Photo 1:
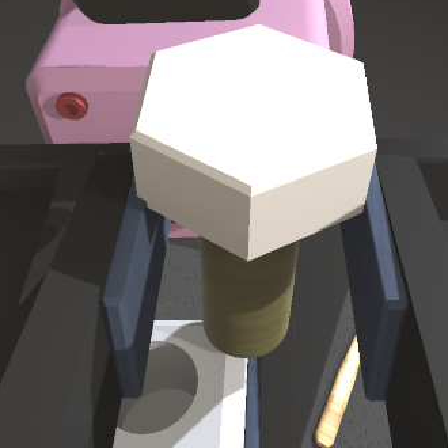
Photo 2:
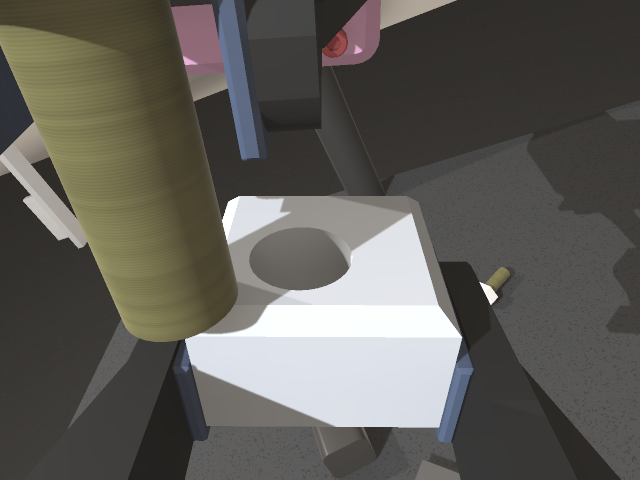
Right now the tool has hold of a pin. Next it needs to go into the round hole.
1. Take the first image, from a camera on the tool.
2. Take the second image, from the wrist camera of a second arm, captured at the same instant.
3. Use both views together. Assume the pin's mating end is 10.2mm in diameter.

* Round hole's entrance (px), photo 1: [149, 384]
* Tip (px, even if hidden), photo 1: [245, 319]
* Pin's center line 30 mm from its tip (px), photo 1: [253, 133]
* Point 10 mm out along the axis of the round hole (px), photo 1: [134, 335]
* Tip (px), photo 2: [182, 303]
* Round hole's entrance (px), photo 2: [300, 256]
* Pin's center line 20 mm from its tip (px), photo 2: [106, 74]
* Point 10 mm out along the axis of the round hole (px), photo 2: [298, 169]
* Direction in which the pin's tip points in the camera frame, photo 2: [0.09, 0.83, 0.56]
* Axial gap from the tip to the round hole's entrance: 1 mm
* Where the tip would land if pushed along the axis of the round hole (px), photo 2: [183, 307]
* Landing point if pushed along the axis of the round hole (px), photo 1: [245, 322]
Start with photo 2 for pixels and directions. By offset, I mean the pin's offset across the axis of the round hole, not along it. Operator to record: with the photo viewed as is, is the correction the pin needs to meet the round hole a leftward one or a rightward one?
Rightward
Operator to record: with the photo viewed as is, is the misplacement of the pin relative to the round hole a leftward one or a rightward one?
Leftward
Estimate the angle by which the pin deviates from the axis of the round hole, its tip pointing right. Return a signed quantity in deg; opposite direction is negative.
4
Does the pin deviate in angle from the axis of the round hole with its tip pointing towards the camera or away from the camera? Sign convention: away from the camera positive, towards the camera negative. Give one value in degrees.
-3
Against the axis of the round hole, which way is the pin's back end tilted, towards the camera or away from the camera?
Away
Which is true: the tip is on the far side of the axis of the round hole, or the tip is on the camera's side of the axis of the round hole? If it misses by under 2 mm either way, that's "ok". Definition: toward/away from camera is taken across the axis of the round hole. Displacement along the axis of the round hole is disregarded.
Camera's side
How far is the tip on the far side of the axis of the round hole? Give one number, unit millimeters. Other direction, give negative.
-5
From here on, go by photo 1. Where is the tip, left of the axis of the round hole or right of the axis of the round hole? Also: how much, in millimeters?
Right, 12 mm
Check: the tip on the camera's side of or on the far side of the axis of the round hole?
Far side
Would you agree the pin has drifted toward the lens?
No
